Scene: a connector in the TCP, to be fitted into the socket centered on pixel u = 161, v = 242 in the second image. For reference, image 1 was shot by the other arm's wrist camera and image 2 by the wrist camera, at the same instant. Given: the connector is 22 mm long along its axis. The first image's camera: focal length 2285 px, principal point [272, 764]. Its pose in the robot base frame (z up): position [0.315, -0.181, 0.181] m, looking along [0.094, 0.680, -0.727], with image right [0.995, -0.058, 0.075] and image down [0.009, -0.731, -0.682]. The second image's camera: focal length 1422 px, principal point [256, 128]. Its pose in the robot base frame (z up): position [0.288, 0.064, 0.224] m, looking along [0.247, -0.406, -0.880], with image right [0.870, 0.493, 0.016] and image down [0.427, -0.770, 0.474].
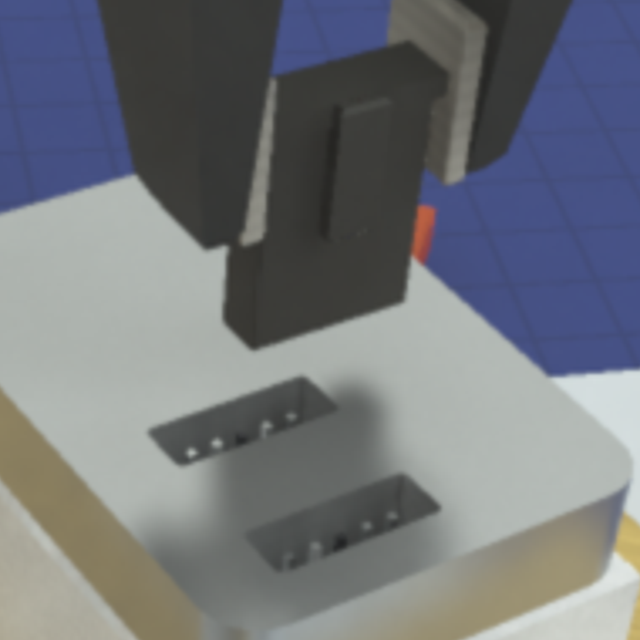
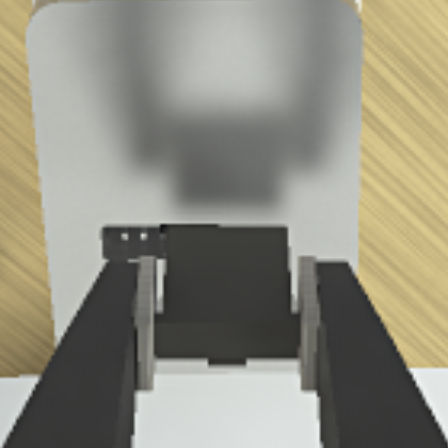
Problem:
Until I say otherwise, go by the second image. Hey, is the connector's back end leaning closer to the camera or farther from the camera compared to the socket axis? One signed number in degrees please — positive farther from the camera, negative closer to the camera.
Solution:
0.1

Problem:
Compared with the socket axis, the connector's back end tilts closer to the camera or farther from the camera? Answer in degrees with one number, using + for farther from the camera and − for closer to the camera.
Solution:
0.1

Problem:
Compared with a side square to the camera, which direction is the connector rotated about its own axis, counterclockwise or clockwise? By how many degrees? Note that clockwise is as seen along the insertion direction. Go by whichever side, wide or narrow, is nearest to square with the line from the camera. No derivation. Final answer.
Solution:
counterclockwise, 0.1°

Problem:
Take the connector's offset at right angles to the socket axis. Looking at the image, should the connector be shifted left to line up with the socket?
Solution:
Yes

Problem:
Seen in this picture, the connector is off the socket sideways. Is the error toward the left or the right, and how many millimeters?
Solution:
Toward the right, 8.7 mm

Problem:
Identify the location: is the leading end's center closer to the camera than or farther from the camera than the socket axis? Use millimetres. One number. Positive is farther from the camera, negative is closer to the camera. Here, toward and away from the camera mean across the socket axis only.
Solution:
-4.1

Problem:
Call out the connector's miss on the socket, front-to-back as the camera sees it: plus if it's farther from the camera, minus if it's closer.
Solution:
-4.1 mm

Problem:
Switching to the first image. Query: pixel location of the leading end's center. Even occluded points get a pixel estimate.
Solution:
[314, 313]

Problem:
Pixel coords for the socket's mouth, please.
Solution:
[243, 420]

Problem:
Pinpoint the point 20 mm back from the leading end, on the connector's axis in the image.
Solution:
[337, 98]

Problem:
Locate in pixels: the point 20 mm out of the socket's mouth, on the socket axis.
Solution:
[260, 212]

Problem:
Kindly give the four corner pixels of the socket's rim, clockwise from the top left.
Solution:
[143, 430], [304, 373], [341, 409], [179, 468]

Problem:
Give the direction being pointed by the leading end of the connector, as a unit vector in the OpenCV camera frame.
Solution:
[-0.08, 0.68, 0.73]

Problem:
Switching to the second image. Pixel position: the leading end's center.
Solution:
[227, 240]

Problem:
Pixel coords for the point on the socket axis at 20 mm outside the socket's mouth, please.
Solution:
[154, 331]

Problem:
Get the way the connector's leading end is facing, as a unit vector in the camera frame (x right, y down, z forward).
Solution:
[-0.02, -0.48, 0.88]

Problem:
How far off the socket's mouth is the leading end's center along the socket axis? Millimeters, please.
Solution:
5.4 mm

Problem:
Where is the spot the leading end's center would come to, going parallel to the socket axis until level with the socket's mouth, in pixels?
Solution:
[227, 218]

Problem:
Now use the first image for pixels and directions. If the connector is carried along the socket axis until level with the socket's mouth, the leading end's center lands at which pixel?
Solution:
[308, 365]

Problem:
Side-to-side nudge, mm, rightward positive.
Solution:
-5.0 mm

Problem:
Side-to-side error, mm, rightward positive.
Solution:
5.0 mm

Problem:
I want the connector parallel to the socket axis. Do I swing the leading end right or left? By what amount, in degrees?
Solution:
0.0°
